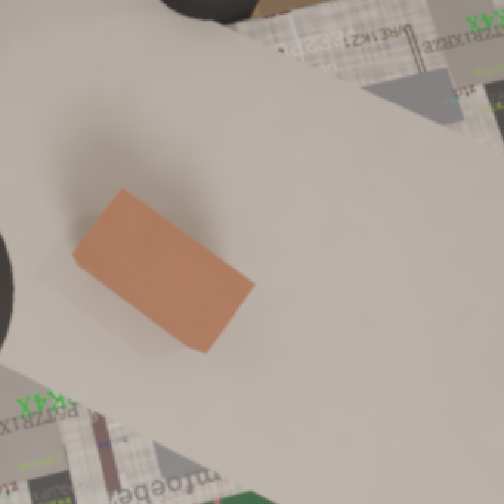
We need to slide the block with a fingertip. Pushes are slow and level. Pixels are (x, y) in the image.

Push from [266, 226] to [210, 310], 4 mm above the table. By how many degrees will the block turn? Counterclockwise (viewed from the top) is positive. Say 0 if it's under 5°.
-41
